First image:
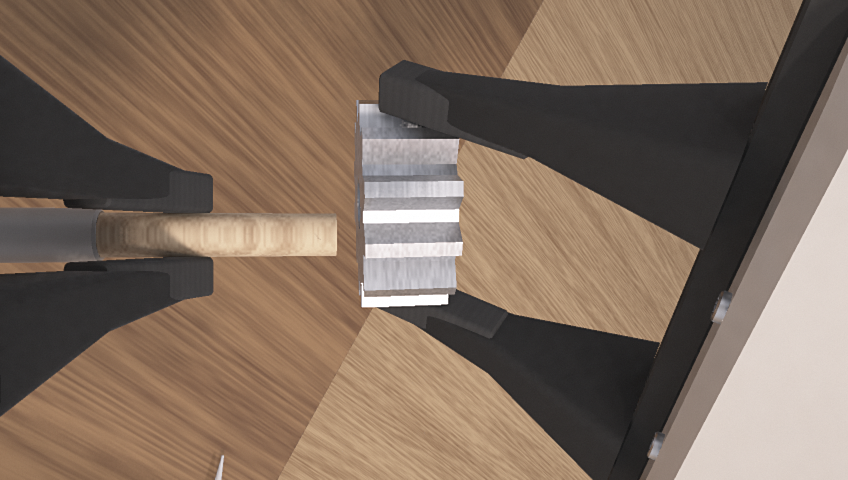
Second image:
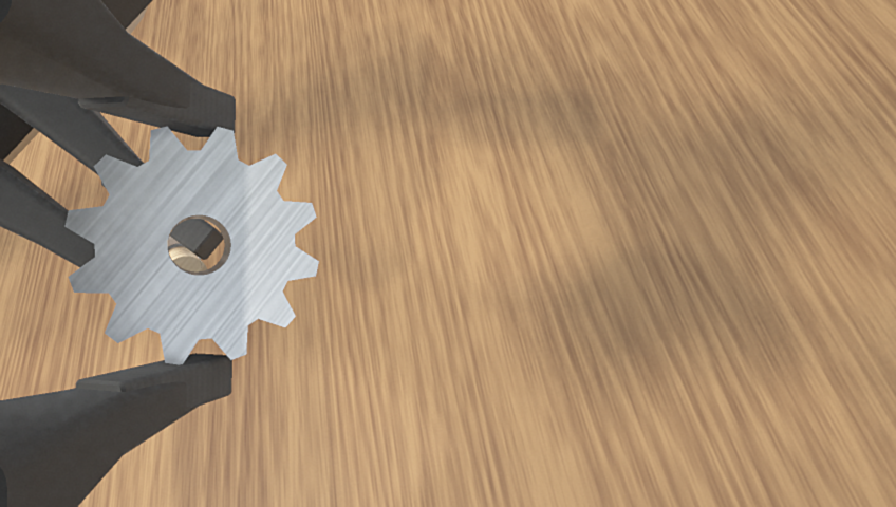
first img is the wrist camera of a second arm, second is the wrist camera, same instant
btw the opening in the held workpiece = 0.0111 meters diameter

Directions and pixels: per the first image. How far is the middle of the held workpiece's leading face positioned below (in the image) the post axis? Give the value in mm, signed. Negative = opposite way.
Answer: -6.7

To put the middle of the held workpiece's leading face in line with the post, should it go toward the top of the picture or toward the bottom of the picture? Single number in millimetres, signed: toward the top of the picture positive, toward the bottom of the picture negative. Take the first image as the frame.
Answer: -6.7

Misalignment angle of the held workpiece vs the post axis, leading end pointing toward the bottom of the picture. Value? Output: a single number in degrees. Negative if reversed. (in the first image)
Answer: 1.2

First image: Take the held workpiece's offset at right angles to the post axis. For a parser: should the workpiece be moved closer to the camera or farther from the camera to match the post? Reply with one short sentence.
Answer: It should be moved farther from the camera.

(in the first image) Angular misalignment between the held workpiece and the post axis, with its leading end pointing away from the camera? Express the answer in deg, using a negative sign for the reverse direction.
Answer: 2.1

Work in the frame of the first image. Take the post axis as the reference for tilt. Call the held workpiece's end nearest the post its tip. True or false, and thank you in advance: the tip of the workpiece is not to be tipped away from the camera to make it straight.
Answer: True
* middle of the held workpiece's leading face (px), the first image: (358, 203)
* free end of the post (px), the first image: (335, 234)
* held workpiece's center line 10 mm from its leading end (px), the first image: (405, 202)
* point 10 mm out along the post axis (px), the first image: (381, 234)
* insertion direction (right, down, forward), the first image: [-0.98, 0.00, -0.18]
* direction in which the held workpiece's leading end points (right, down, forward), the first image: [-0.99, 0.02, -0.15]
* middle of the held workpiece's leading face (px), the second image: (196, 245)
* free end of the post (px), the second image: (186, 277)
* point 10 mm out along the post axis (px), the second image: (188, 281)
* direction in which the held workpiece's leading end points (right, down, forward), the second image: [-0.37, -0.01, 0.93]
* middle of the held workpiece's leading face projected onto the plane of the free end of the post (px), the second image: (195, 244)
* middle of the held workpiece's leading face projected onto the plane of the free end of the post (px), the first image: (336, 203)

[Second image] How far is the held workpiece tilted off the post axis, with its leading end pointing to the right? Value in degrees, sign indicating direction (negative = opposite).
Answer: 0.9
